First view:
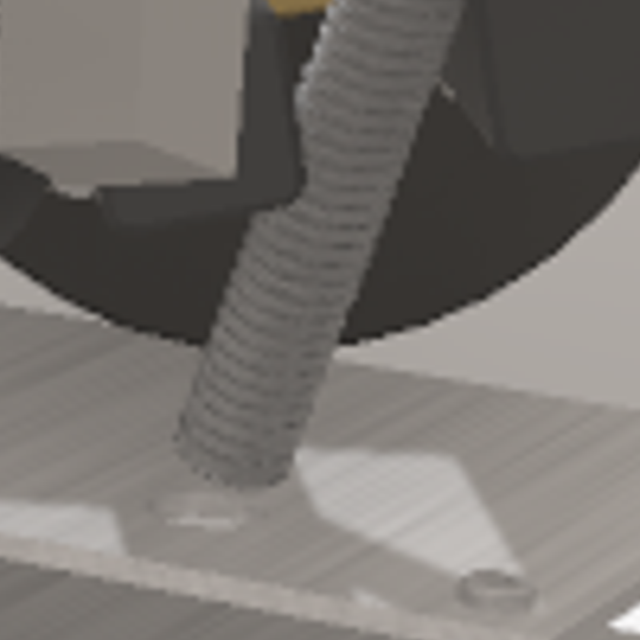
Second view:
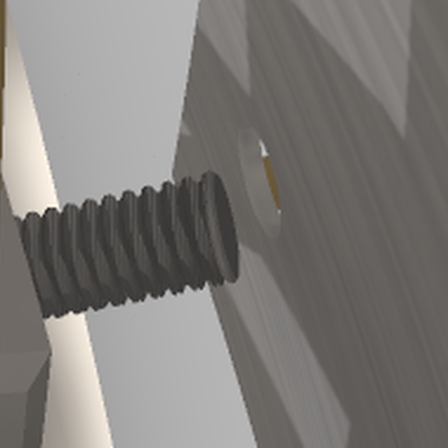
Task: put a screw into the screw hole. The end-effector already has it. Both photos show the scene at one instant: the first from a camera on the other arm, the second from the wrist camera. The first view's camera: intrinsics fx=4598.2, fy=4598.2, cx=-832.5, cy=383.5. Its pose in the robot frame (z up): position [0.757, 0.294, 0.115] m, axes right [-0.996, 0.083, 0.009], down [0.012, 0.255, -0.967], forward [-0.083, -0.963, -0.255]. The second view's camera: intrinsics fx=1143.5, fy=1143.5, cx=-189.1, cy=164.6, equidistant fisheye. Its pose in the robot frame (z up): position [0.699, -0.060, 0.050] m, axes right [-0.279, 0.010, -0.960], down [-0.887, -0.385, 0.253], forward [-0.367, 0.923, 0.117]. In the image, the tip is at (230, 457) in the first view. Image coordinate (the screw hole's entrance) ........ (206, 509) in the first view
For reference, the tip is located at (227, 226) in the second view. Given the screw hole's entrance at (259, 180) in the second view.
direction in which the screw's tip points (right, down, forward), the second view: [0.85, -0.22, -0.47]
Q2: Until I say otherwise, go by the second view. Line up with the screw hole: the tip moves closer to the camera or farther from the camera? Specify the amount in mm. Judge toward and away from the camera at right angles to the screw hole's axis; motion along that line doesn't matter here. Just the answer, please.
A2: 0.5 mm farther
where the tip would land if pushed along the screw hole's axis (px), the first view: (226, 502)
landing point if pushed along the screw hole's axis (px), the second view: (269, 214)
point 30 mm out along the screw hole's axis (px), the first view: (237, 63)
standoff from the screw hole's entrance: 3.1 mm
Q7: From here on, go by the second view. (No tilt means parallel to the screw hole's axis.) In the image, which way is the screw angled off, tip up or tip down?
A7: Tip down
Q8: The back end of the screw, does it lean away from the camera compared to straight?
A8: Yes
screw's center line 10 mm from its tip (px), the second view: (88, 255)
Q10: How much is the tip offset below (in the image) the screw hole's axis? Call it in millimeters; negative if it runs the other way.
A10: 2.4
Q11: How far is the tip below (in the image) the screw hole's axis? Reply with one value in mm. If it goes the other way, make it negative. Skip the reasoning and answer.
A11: 2.4
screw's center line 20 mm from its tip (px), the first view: (322, 205)
